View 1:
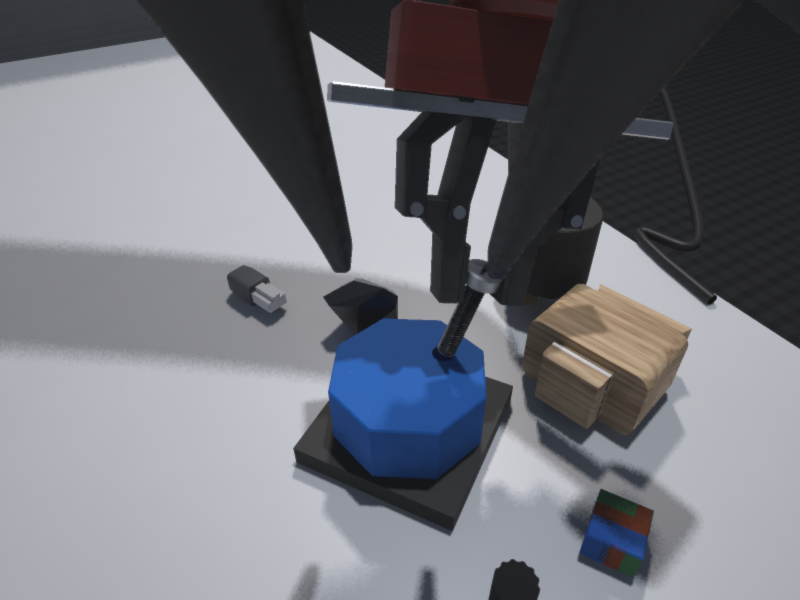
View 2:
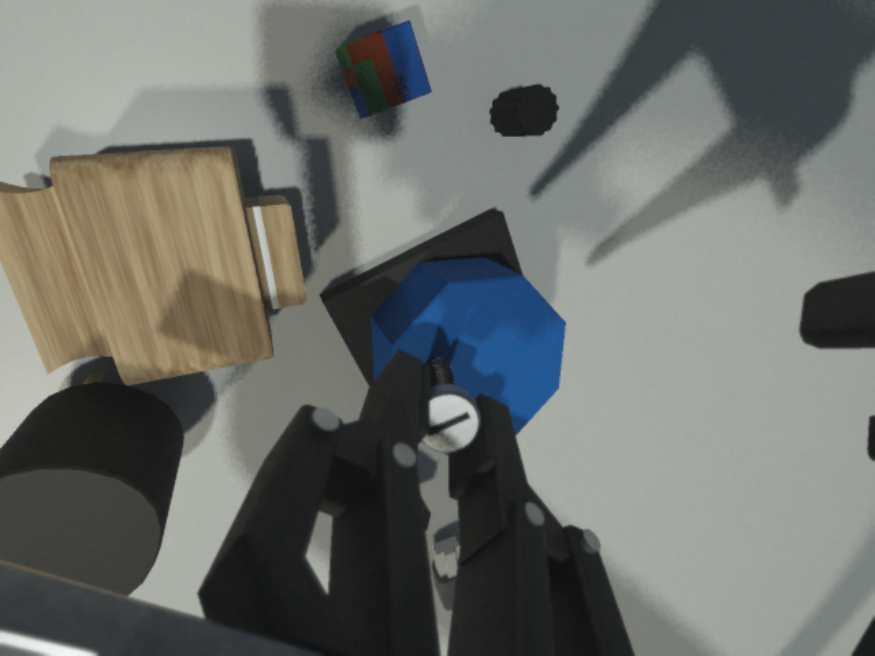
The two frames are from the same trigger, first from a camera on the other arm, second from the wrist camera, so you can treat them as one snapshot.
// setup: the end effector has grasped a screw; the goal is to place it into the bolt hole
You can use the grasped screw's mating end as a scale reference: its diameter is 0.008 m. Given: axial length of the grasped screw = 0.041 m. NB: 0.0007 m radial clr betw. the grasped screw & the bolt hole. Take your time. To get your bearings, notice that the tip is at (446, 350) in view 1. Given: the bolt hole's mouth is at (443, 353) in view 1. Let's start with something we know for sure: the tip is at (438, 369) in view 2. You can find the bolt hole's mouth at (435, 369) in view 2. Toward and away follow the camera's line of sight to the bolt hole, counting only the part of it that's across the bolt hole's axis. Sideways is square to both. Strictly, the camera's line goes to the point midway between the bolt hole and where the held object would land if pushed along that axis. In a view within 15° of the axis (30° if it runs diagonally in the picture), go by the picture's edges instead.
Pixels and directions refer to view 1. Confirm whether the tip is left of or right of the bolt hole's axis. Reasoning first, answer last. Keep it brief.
Tip at (446, 350), bolt hole at (443, 353)
Gap along the axis ≈ 2.5 mm
Pushed straight in, it lands at (445, 354)
Its miss has a component of 2.5 px right
Scale that way ≈ 2.43 px/mm
Offset = 2.5 / 2.43 = 1.0 mm
=> right
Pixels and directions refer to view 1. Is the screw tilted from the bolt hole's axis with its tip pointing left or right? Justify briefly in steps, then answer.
Tip at (446, 350)
30 mm back along its center line: (473, 293)
If it were straight, that would be at (449, 294)
The difference has a component of 24.5 px right
At about 2.65 px/mm, that's 24.5 / 2.65 = 9.2 mm
Its tail end leans asin(9.2 / 30) = 18° that way, so its tip points left
=> left
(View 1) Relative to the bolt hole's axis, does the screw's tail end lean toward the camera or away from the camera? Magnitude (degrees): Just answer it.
away, 7°
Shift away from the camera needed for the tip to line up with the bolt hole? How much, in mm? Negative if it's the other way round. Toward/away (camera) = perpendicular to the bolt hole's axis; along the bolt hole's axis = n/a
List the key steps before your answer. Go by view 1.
View 1: tip at (446, 350), bolt hole at (443, 353)
View 2: tip at (438, 369), bolt hole at (435, 369)
Let g be the gap along the axis, d the offset away from view 1's camera, and s the offset to the right in view 1
s ≈ 1.0 mm
In view 1 it looks 1.1 mm out along the axis: 0.7 g + 0.71 d = 1.1
In view 2 it looks 0.7 mm across the axis (right is positive): -0.99 d - 0.14 s = 0.7
Solving: g = 2.4 mm, d = -0.8 mm
=> 0.8
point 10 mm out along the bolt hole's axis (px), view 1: (444, 335)
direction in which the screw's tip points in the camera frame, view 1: [-0.31, 0.77, 0.56]
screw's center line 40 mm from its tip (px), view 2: (447, 421)
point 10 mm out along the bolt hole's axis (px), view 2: (447, 383)
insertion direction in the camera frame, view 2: [-0.35, -0.34, 0.87]
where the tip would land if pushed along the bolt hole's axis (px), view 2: (435, 365)
